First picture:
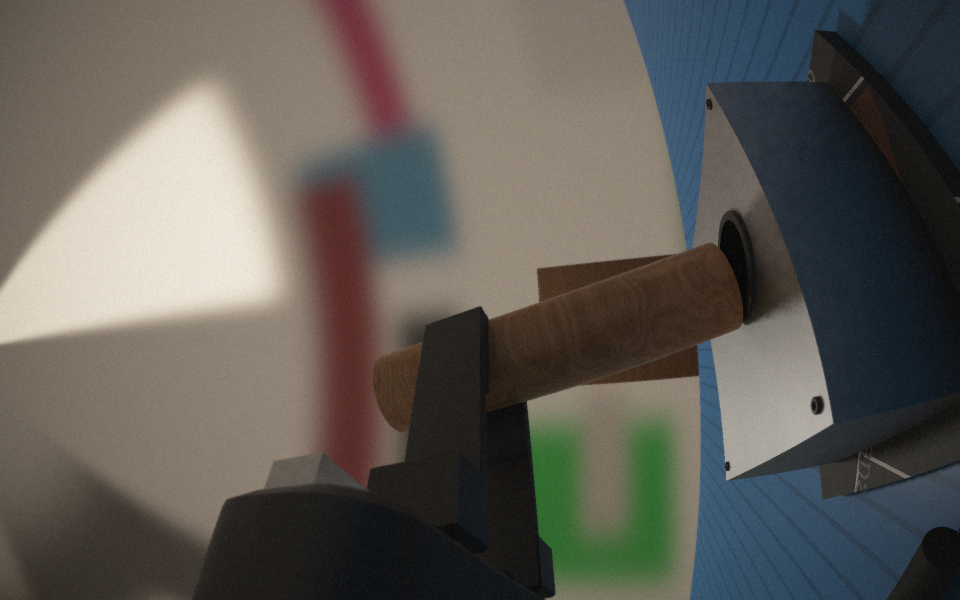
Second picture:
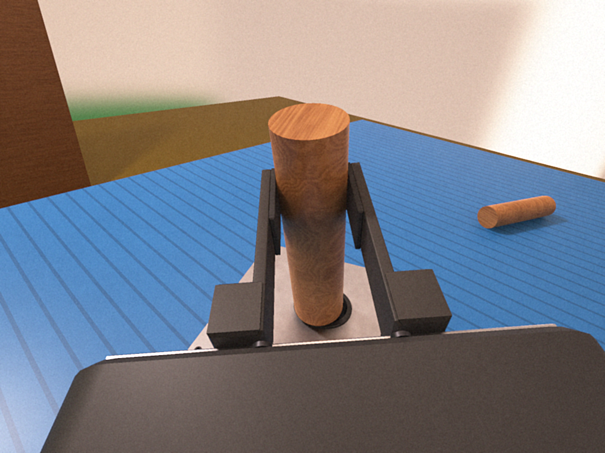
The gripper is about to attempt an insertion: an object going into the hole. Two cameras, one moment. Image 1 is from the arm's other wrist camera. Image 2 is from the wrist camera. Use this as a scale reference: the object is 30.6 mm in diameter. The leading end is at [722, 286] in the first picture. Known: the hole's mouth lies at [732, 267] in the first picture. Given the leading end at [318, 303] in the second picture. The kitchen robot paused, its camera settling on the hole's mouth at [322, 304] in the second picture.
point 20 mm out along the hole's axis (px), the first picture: [677, 272]
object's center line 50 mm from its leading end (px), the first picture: [585, 334]
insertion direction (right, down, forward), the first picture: [0.95, -0.09, -0.31]
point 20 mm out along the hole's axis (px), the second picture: [326, 280]
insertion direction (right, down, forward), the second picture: [-0.07, 0.85, 0.52]
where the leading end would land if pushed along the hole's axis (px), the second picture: [317, 309]
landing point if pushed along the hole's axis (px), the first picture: [735, 284]
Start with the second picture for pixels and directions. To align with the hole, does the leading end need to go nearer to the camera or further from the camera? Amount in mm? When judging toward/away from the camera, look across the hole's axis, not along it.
further, 5.4 mm
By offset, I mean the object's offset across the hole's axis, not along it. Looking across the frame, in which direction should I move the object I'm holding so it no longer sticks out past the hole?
To the right.
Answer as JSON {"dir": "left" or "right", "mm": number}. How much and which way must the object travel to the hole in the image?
{"dir": "right", "mm": 2.9}
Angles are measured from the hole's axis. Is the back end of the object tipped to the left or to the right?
left
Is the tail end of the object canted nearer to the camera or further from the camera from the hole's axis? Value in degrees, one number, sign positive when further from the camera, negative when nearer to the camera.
-12.8
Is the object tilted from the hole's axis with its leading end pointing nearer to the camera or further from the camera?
further
